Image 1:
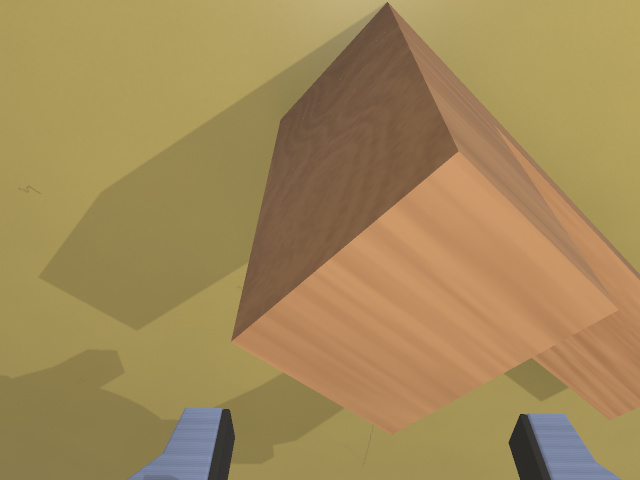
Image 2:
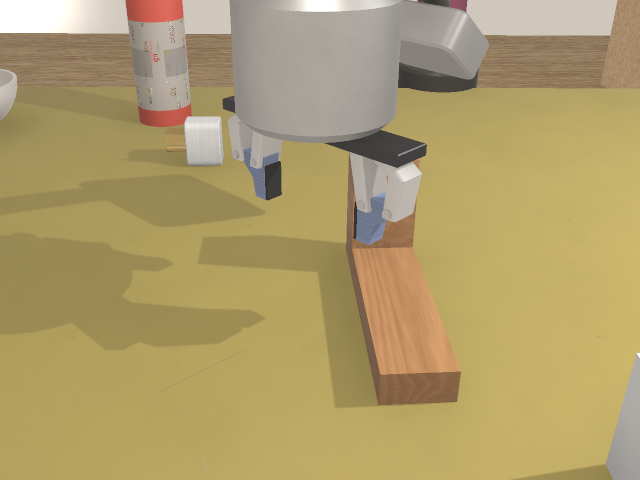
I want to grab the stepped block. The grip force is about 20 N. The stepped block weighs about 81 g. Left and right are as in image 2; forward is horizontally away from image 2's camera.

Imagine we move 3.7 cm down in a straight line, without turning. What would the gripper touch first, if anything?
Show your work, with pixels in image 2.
Path of the gripper's tip: (315, 215) to (314, 277)
Height above the table: 4.9 cm to 1.1 cm
After 3.1 cm, the body of the gripper hits the stepped block at (359, 160).
Answer: The stepped block
